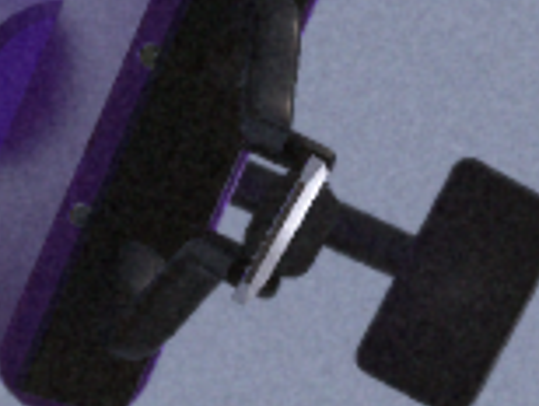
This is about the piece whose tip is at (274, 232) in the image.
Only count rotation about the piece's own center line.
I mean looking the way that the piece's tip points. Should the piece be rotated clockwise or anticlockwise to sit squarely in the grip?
clockwise
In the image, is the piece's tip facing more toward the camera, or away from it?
toward
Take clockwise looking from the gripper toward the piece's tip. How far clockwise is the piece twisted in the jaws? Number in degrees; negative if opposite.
-5
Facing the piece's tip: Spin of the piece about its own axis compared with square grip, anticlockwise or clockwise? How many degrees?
5 deg clockwise
